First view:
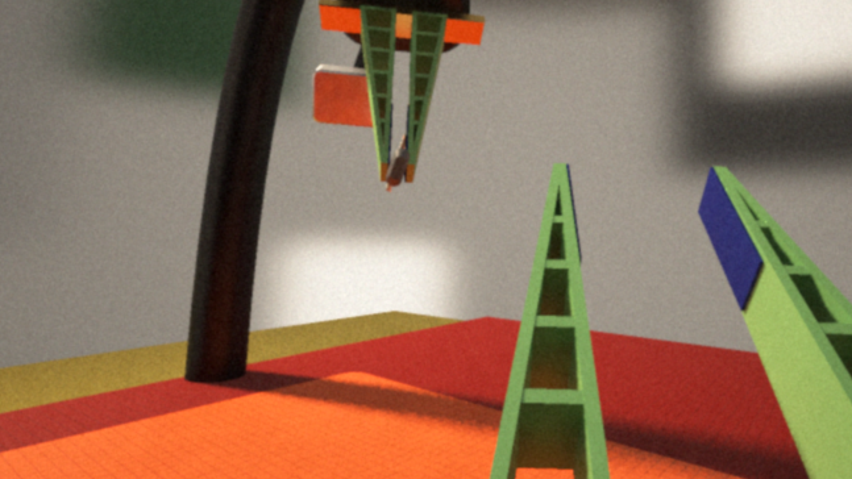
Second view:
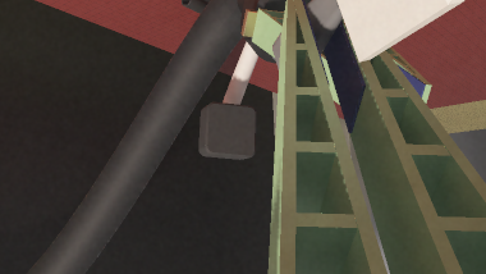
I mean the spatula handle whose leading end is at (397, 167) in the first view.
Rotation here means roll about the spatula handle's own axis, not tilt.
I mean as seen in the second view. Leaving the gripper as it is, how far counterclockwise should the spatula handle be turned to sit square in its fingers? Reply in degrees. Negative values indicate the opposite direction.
-16
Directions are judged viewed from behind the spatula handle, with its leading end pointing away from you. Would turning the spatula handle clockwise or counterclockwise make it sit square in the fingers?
clockwise
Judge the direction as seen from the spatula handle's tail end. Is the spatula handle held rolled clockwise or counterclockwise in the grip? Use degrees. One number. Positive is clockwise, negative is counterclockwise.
-16
